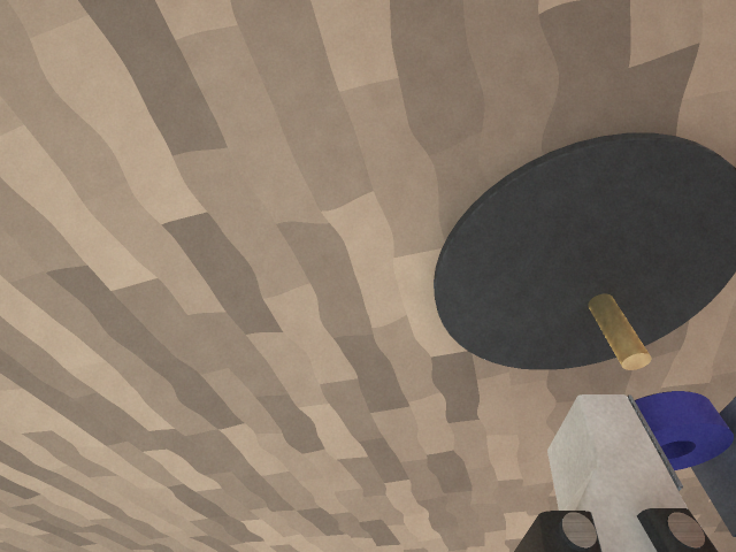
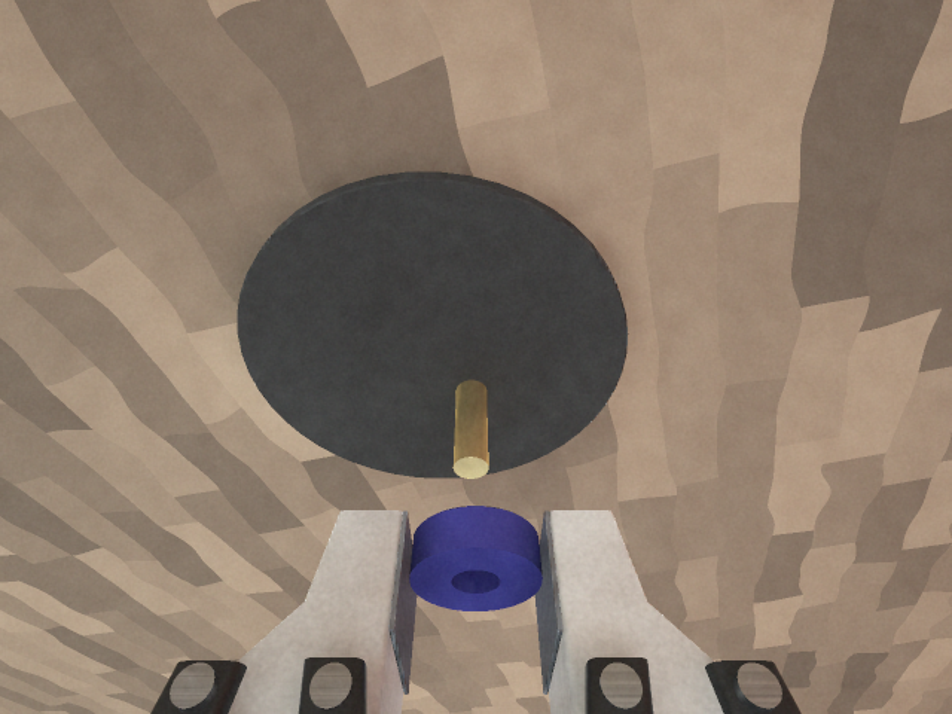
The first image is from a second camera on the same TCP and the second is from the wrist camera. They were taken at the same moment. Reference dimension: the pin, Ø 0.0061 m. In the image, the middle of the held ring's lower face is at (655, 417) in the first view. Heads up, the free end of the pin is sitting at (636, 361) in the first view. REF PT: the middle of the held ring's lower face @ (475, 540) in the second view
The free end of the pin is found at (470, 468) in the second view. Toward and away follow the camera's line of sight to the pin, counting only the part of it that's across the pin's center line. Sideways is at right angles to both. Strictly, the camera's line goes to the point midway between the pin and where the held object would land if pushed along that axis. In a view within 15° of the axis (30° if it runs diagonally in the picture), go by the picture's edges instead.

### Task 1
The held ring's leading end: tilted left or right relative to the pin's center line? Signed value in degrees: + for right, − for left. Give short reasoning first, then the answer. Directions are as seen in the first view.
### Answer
Leading end at (655, 417)
10 mm back along its center line: (683, 465)
If it were straight, that would be at (683, 465)
The difference has a component of 0.0 px left
At about 5.91 px/mm, that's 0.0 / 5.91 = 0.0 mm
Its rear end leans asin(0.0 / 10) = 0° that way
So: 0

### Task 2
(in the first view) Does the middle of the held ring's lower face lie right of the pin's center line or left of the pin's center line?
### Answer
Left

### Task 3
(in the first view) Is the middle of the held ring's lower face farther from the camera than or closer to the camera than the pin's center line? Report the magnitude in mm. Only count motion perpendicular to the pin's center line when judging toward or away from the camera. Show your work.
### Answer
The first view: leading end at (655, 417), pin at (636, 361)
The second view: leading end at (475, 540), pin at (470, 468)
Let g be the gap along the axis, d the offset away from the first view's camera, and s the offset to the right in the first view
s ≈ -2.3 mm
In the first view it looks 11.4 mm out along the axis: 0.86 g + 0.51 d + 0.01 s = 11.4
In the second view it looks 0.9 mm across the axis (right is positive): 0.62 d + 0.78 s = 0.9
Solving: g = 10.7 mm, d = 4.3 mm
So: Farther, 4.3 mm

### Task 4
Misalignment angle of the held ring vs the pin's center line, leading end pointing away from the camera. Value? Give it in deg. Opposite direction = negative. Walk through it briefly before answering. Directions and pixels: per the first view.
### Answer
Leading end at (655, 417)
10 mm back along its center line: (683, 465)
If it were straight, that would be at (683, 465)
The difference has a component of 0.0 px closer to the camera
At about 2.2 px/mm, that's 0.0 / 2.2 = 0.0 mm
Its rear end leans asin(0.0 / 10) = 0° that way
So: 0
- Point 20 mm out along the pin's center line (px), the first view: (689, 449)
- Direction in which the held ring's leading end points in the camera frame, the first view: [0.00, -0.66, 0.76]
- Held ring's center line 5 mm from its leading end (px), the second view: (475, 569)
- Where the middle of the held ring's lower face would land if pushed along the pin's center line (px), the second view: (475, 484)
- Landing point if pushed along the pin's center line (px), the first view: (631, 374)

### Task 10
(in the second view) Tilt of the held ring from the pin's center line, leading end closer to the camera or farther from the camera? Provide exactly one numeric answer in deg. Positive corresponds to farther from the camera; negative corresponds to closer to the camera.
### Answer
0

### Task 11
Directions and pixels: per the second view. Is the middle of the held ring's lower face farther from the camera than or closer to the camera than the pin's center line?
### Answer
Farther

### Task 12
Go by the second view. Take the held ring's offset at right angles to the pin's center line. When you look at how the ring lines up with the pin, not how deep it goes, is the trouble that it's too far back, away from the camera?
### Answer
Yes
